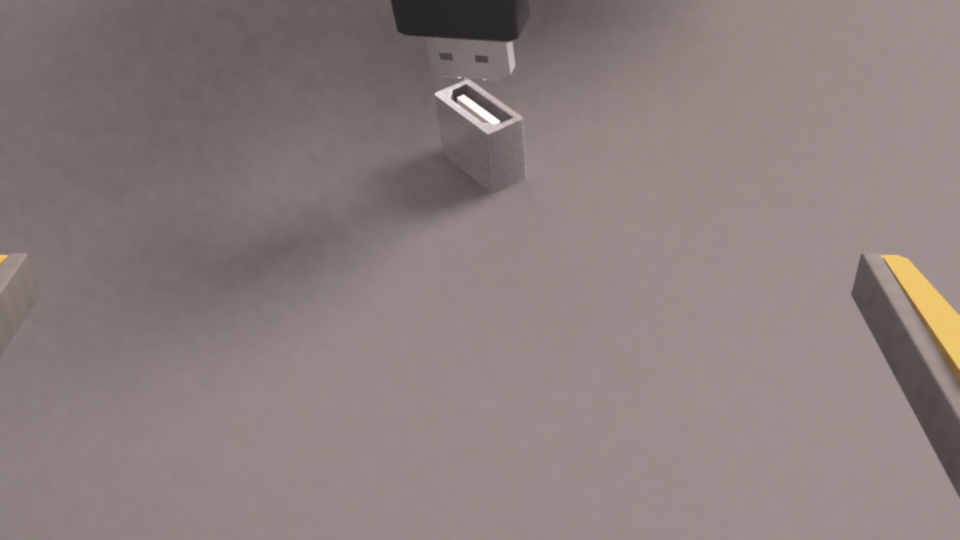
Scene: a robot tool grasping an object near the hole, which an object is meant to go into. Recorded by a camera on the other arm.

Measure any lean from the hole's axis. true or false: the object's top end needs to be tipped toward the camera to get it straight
false
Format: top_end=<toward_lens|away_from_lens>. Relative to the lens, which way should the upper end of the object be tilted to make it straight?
top_end=away_from_lens
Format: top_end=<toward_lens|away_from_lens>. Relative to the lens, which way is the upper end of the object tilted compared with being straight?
top_end=toward_lens
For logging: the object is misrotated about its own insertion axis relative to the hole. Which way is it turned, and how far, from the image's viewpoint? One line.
counterclockwise 37 degrees
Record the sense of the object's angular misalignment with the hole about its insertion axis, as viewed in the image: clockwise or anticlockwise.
anticlockwise
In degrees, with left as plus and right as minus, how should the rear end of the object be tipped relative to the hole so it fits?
-3°
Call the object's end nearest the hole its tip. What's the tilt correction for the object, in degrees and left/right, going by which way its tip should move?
3° left
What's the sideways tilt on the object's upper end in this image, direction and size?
Left, 3°
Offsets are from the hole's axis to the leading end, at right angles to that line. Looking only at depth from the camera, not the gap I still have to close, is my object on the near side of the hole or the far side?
It's on the near side.
